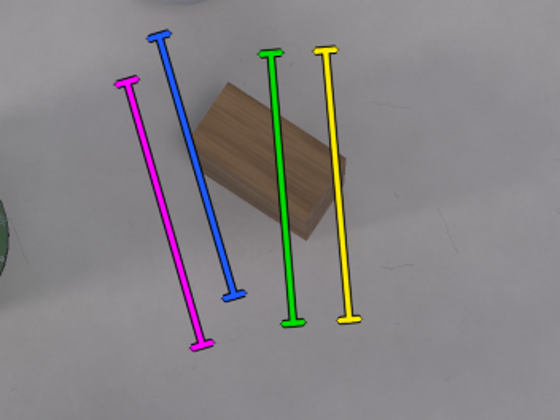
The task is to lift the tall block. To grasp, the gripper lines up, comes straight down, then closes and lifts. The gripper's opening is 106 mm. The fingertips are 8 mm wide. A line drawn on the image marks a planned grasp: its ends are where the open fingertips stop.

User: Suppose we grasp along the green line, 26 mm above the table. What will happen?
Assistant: It's held firmly, and lifts cleanly.
